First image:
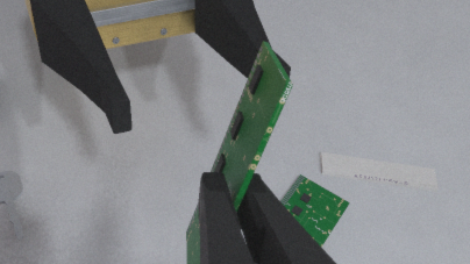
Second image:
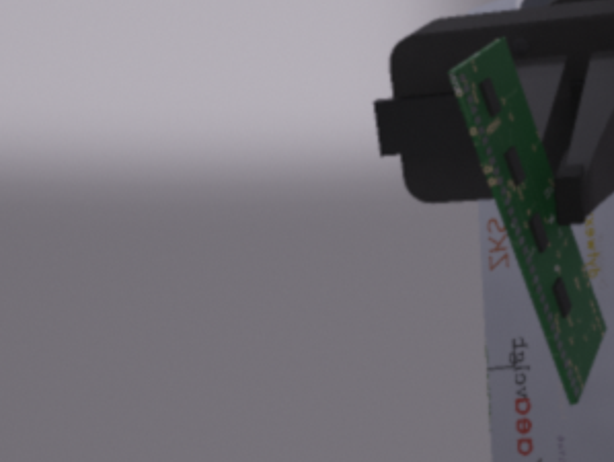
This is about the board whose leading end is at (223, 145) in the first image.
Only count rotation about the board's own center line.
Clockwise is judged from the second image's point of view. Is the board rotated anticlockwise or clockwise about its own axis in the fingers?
Anticlockwise

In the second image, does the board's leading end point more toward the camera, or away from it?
Toward

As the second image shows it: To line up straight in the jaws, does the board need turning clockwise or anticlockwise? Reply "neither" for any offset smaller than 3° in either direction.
Clockwise

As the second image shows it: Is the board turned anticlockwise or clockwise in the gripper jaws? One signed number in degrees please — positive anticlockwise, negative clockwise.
15
